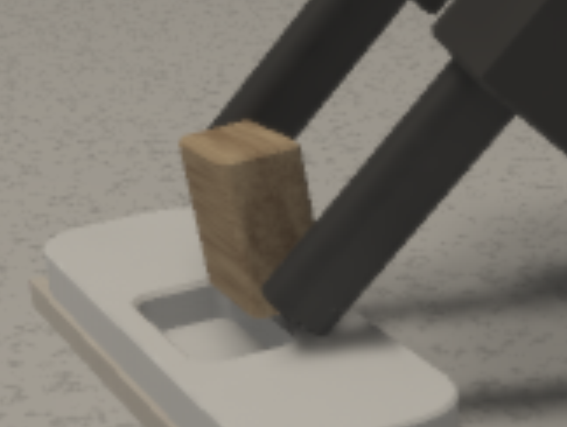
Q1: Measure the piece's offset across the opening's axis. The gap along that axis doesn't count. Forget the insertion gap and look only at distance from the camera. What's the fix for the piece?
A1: Move it toward the camera.
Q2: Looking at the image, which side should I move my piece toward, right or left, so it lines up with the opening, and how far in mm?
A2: Left, 11.4 mm
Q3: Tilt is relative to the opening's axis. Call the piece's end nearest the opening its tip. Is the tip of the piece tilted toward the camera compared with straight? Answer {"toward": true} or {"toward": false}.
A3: {"toward": true}
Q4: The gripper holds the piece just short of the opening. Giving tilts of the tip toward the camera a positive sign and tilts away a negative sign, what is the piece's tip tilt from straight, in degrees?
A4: +6°
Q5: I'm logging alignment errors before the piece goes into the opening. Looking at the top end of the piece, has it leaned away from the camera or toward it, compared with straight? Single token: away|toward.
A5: away
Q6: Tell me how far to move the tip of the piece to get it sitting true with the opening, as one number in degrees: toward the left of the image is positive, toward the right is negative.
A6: 6°
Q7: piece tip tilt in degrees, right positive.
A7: 6
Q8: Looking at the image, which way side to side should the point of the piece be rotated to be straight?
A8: Left
